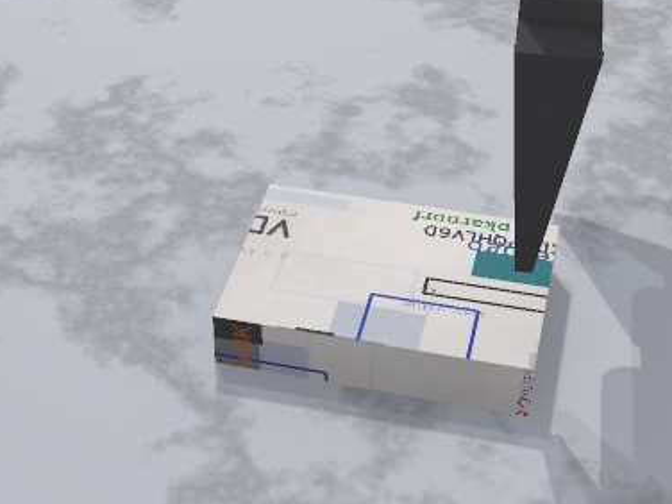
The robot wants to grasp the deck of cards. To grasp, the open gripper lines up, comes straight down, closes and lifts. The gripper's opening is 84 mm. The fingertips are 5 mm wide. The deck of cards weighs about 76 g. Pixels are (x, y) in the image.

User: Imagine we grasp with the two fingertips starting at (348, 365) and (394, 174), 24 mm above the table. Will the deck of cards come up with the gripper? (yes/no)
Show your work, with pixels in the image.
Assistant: Way in: clear.
Between the pads: nothing. They close 6 mm short of it.
Answer: no
